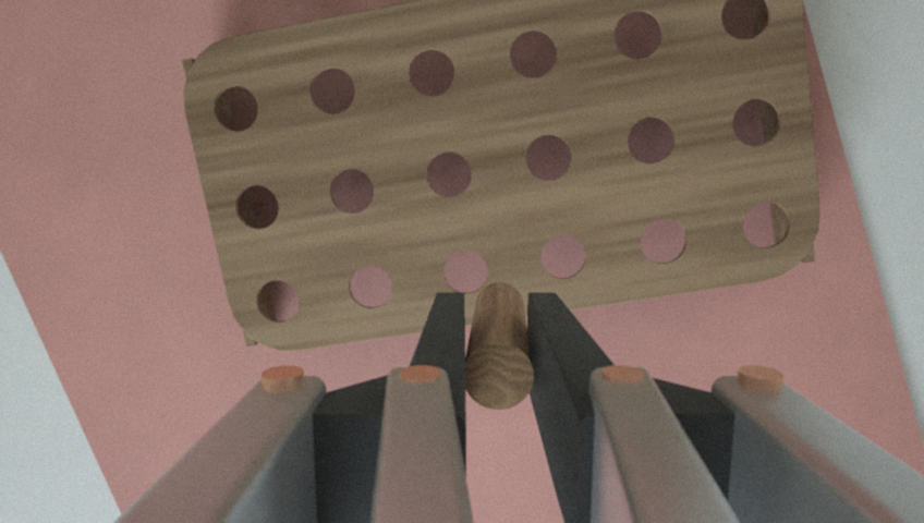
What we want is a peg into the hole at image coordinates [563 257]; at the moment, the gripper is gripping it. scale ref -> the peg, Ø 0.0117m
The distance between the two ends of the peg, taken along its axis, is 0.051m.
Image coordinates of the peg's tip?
(499,306)

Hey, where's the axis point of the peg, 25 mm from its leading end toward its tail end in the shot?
(499,333)

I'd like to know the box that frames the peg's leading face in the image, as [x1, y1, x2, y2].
[475, 282, 523, 329]

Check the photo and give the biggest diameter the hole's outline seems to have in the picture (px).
45

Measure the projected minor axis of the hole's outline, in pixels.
44

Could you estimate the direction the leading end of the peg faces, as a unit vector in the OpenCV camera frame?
[0.06, -0.16, 0.99]

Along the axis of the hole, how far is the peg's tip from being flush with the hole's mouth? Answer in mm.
Unclear when looking along the axis: roughly 27 to 47 mm. A side view would settle it.

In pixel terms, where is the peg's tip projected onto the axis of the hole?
(577,279)

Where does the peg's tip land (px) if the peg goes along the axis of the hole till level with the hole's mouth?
(500,278)

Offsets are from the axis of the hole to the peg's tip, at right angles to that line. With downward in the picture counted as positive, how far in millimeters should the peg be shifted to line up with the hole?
-7 mm

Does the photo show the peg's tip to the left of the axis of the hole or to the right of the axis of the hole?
Left

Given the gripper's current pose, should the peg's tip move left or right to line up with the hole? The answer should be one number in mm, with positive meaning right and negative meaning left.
18

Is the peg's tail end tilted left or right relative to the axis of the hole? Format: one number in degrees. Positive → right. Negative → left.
0
